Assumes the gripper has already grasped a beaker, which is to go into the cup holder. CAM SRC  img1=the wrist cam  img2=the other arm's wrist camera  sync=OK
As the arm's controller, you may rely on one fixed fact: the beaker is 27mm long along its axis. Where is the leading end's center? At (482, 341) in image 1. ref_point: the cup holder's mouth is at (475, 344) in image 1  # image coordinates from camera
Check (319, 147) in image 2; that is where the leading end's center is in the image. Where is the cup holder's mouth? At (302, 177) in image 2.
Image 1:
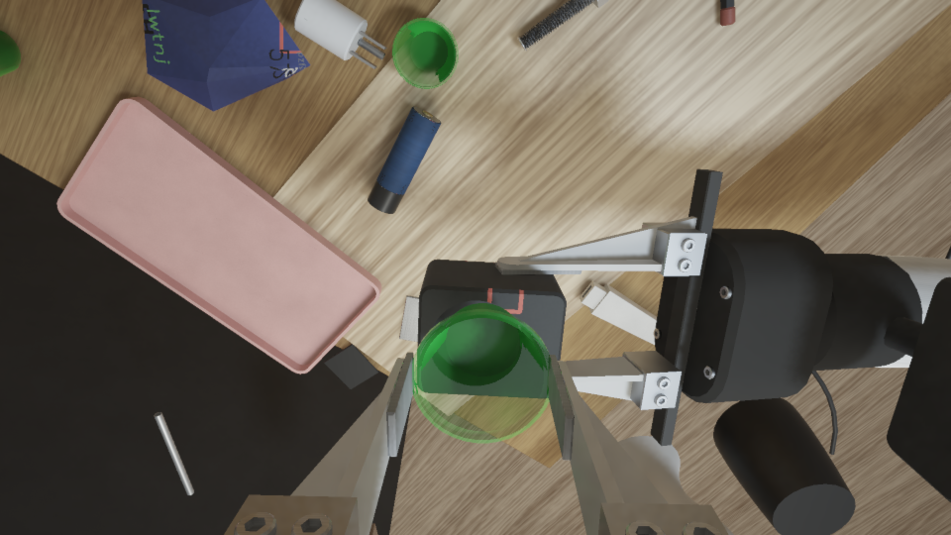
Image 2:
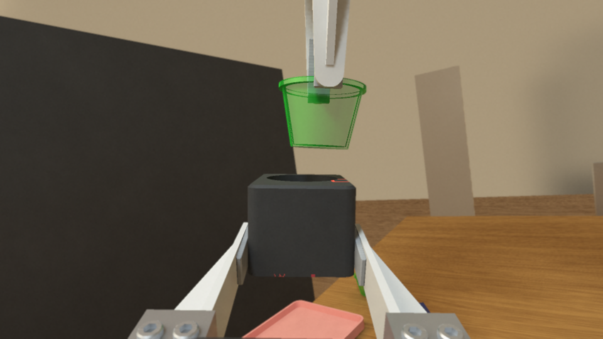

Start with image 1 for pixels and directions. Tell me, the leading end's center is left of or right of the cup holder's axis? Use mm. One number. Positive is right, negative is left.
+2
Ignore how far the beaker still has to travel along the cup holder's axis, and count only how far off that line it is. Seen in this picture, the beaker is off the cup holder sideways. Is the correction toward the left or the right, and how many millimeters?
Toward the left, 2 mm
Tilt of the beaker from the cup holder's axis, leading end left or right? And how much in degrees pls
right, 2°
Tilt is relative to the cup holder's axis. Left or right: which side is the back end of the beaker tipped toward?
Left
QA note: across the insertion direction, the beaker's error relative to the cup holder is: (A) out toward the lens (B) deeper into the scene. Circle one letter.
A
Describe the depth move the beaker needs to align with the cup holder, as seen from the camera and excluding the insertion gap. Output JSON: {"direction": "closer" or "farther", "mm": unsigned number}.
{"direction": "farther", "mm": 7}
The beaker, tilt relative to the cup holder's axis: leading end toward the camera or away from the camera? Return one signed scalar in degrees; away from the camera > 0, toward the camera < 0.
+2
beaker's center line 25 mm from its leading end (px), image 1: (482, 375)
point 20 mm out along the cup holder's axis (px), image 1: (476, 371)
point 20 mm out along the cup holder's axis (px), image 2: (302, 133)
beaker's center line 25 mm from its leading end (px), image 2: (322, 91)
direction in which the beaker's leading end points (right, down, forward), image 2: [-0.05, 1.00, 0.04]
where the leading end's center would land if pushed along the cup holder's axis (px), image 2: (318, 178)
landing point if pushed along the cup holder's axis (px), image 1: (482, 324)
